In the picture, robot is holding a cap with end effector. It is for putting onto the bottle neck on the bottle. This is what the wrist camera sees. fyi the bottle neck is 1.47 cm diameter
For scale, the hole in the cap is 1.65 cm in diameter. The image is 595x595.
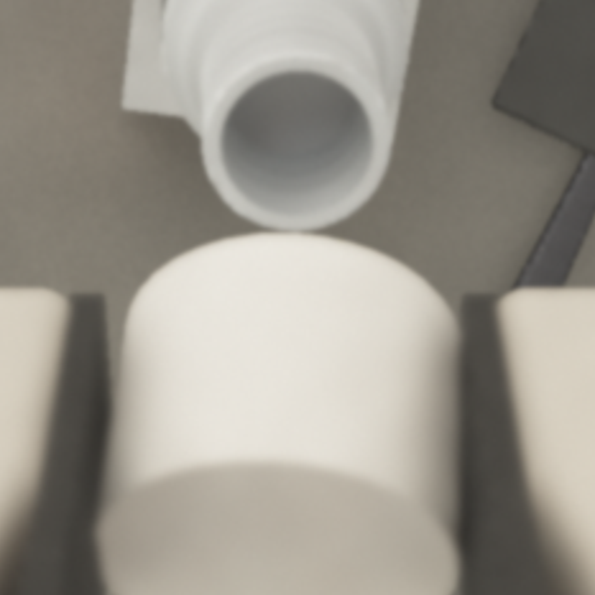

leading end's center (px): [293, 345]
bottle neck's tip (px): [297, 144]
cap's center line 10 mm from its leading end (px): [282, 474]
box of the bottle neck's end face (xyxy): [202, 53, 390, 232]
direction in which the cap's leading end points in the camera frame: [0.07, -0.82, 0.57]
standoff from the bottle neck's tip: 33.2 mm
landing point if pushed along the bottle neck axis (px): [275, 154]
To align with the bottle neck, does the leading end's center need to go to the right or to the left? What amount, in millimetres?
right, 1.8 mm
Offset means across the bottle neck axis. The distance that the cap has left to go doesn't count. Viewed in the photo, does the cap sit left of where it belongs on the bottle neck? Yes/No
Yes
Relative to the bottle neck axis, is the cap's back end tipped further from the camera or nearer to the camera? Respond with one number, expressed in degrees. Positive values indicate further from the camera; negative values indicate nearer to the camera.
23.5
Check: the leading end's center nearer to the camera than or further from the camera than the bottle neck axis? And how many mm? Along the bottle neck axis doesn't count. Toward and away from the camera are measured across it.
further, 0.6 mm
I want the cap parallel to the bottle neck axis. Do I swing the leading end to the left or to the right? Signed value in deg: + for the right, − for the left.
-8.3
